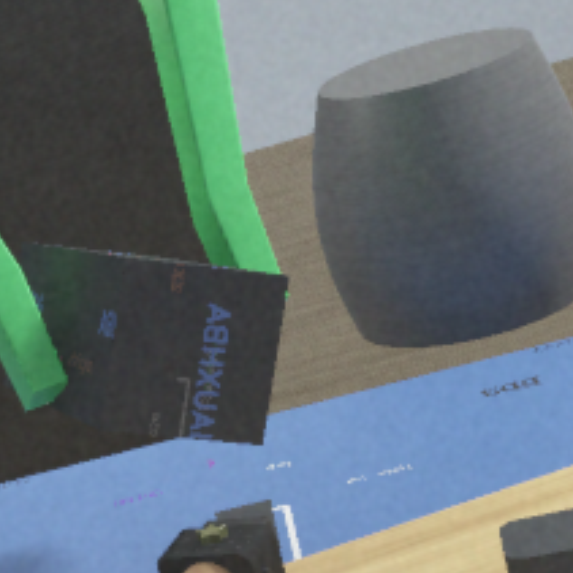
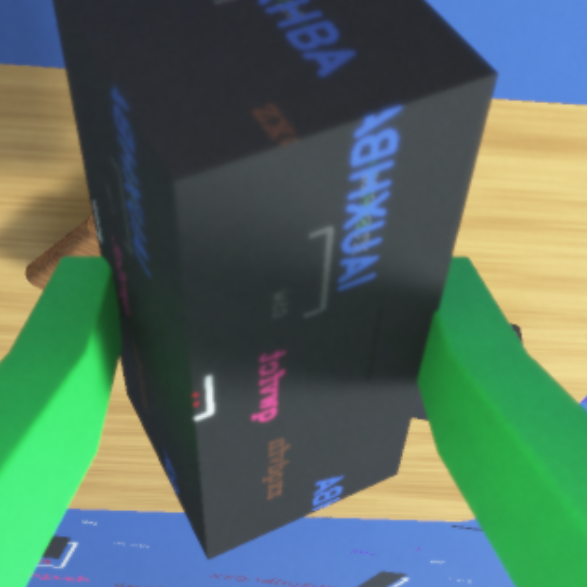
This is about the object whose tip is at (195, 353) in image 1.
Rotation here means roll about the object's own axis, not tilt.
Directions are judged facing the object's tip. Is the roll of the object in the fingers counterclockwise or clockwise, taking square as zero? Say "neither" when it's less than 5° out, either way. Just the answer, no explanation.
Clockwise

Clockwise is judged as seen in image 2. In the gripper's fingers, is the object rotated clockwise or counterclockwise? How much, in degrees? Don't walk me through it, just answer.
26° counterclockwise
